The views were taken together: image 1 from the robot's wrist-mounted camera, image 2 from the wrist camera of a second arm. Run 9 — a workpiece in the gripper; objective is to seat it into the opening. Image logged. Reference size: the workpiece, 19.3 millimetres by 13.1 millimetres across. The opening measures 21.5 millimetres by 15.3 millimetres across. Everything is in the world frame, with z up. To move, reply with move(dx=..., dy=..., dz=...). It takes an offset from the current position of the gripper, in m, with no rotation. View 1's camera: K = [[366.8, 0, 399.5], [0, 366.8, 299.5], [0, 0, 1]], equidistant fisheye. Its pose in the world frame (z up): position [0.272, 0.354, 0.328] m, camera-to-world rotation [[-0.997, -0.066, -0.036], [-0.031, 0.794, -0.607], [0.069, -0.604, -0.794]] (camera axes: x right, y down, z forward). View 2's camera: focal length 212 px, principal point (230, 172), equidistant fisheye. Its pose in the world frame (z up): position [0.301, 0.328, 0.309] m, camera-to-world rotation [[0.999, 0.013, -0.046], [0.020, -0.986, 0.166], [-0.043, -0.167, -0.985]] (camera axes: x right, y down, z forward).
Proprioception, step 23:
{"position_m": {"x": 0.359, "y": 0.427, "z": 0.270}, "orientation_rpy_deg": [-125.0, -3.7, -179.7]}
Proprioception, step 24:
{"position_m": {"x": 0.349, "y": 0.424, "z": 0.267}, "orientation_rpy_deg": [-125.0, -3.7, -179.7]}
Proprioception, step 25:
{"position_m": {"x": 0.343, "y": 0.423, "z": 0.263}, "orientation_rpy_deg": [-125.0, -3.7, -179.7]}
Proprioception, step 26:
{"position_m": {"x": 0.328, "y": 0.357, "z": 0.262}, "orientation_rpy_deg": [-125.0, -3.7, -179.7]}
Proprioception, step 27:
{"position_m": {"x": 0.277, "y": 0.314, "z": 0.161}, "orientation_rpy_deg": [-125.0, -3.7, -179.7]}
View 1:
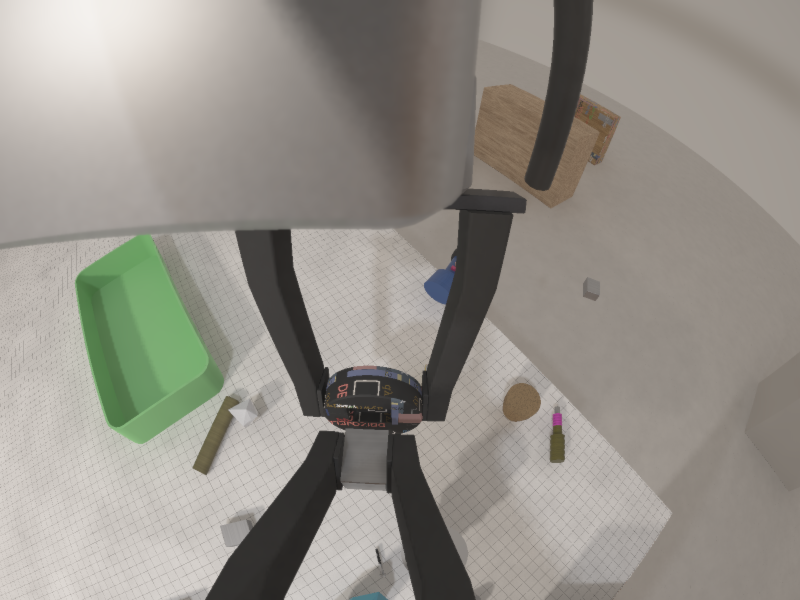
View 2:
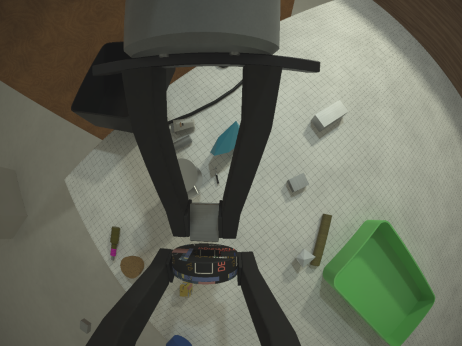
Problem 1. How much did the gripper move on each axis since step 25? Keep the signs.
{"x": -0.066, "y": -0.109, "z": -0.102}

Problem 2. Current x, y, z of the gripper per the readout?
{"x": 0.277, "y": 0.314, "z": 0.161}

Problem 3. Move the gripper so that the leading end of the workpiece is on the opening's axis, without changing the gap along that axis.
move(dx=0.000, dy=0.000, dz=-0.004)
